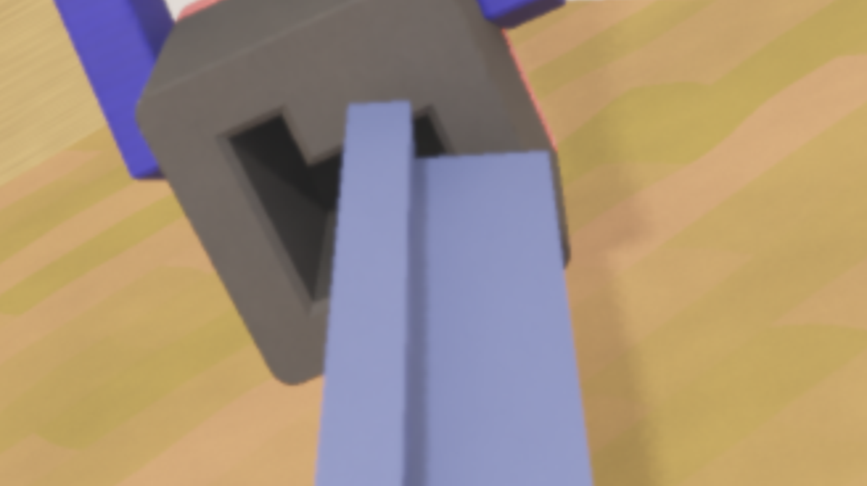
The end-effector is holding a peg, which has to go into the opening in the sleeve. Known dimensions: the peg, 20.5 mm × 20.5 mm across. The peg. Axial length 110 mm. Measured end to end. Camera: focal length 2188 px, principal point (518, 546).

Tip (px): (453, 189)
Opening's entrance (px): (356, 187)
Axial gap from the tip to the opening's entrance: 2 mm
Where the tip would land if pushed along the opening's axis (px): (453, 182)

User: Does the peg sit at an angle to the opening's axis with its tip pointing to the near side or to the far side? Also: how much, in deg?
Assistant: Near side, 3°

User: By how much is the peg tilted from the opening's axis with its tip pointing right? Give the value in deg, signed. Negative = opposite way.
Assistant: -1

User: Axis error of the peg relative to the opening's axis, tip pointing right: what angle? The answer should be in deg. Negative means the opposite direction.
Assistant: -1

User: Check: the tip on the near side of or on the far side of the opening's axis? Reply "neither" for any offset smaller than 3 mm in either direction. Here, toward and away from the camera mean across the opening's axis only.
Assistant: neither

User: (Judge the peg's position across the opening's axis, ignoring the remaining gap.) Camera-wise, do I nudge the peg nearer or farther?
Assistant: farther

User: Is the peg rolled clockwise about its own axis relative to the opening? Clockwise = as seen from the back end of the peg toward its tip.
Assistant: Yes

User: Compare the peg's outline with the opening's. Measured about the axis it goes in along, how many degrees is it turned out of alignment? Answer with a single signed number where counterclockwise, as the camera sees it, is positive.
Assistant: -21 degrees
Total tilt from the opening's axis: 3°
